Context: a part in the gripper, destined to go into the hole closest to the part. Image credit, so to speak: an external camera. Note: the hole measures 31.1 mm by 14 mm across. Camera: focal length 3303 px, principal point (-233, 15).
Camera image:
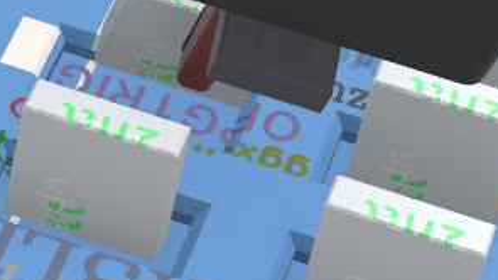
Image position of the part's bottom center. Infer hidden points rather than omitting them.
(171, 67)
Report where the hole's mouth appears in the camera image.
(144, 87)
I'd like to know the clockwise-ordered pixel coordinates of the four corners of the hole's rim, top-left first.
(66, 32), (247, 90), (224, 143), (40, 84)
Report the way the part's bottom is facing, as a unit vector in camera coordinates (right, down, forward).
[-0.17, 0.50, 0.85]
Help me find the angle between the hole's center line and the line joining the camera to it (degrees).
49
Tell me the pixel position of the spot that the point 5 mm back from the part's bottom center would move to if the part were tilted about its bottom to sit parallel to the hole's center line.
(176, 44)
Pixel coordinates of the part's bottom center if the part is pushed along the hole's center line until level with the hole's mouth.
(163, 102)
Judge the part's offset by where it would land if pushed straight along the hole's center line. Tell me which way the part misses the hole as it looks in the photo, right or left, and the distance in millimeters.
Right, 3.5 millimeters
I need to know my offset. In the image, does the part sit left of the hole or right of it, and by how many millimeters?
Right of it, 3.5 mm
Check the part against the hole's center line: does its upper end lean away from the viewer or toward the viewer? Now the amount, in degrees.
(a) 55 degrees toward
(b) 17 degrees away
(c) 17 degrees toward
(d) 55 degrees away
c
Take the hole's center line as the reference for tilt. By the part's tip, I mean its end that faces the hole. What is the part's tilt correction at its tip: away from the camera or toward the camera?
The tip needs 17° toward the camera.
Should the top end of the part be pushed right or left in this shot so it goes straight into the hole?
Left.
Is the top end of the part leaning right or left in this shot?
Right.
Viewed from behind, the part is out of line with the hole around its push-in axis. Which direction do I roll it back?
Clockwise
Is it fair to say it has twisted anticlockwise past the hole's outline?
Yes
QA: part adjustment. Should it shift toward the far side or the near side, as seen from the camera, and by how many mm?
Far side, 2.6 mm
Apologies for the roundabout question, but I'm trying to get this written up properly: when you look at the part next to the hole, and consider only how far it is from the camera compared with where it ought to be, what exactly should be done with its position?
Move it farther from the camera
